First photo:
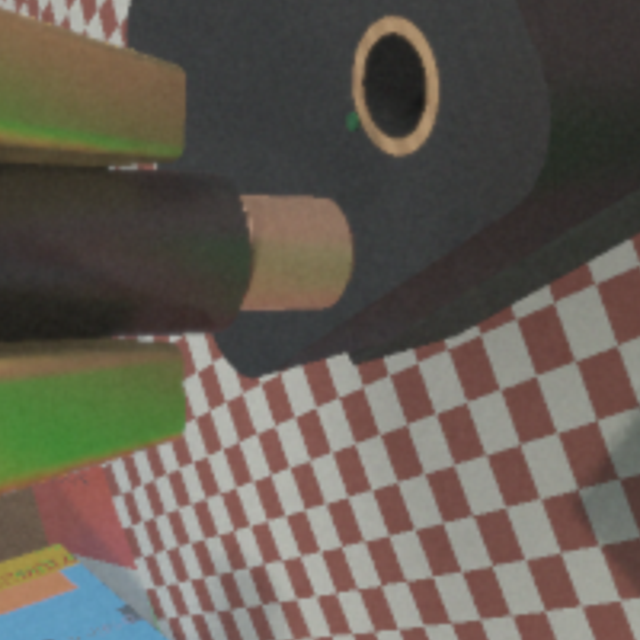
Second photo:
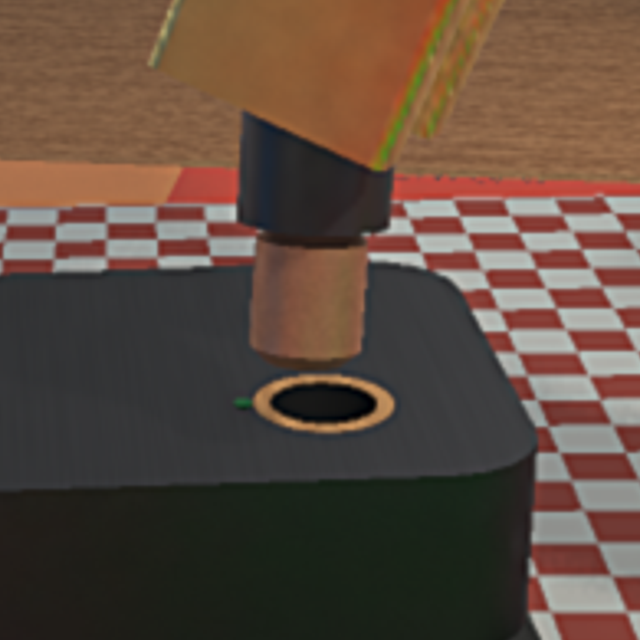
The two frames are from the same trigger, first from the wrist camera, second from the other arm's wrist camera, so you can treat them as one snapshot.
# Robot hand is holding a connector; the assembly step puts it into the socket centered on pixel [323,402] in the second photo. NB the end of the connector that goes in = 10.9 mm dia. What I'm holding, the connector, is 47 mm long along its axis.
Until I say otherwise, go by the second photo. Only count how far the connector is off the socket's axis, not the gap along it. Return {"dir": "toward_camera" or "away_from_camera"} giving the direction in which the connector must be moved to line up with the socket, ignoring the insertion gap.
{"dir": "away_from_camera"}

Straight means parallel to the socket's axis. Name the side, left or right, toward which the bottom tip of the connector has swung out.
left

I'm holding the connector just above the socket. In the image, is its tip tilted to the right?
No

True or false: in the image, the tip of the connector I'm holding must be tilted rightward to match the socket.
True

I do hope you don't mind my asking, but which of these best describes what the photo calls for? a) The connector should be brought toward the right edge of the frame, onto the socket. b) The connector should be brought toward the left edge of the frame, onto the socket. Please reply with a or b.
a

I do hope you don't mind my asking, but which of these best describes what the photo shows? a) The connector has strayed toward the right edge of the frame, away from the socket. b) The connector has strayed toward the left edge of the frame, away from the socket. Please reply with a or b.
b

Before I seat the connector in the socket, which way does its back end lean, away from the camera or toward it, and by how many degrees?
Away from the camera, by 9.6 degrees.
